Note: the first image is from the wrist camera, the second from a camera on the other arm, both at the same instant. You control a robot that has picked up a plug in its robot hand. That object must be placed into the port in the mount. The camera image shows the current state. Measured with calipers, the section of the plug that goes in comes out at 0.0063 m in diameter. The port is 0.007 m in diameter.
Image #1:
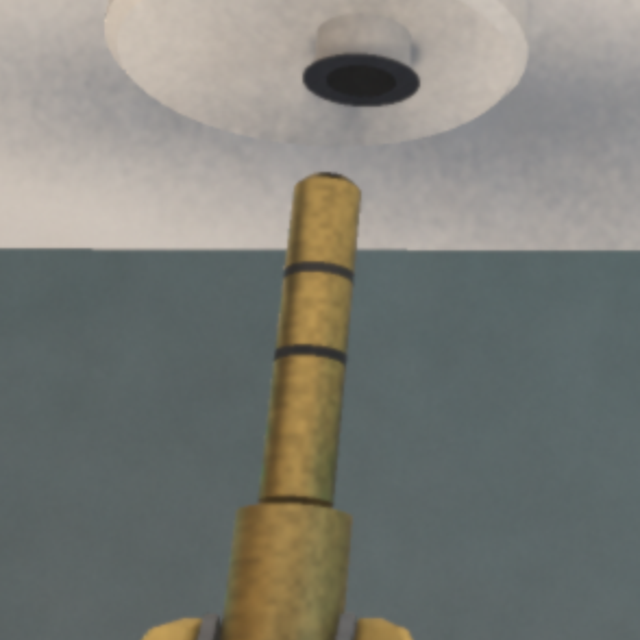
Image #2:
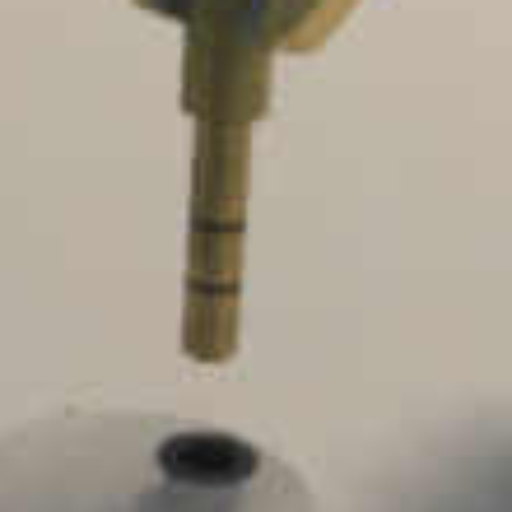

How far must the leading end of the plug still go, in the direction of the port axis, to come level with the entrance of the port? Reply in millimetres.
12 mm
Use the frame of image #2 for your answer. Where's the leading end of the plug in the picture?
(208,354)
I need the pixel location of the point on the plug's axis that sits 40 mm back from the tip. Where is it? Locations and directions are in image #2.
(230,19)
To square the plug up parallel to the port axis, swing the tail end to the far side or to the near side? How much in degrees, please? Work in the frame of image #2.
near side, 1.1°
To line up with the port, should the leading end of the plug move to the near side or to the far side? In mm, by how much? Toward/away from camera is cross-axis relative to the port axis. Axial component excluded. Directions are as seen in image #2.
near side, 3 mm
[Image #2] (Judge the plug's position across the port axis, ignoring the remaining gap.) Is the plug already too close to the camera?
No
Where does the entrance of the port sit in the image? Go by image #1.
(361,80)
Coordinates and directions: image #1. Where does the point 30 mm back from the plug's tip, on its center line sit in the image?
(294,515)
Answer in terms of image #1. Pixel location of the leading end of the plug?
(328,181)
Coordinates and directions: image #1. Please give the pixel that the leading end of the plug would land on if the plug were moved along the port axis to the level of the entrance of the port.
(336,71)
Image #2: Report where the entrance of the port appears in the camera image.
(207,458)
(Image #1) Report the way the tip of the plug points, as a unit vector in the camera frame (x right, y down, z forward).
[0.03, -0.86, 0.51]
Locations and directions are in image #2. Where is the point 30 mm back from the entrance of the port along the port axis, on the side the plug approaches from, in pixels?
(227,219)
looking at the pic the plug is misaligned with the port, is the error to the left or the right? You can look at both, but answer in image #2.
to the left
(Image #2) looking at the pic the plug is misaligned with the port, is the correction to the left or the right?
to the right
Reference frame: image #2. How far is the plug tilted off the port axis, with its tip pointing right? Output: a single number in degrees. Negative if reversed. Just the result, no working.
1.0
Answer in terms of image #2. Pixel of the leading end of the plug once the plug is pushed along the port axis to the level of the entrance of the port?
(201,444)
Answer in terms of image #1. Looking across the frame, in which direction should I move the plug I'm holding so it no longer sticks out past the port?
To the right.
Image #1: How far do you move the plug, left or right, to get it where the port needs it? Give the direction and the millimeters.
2 mm right
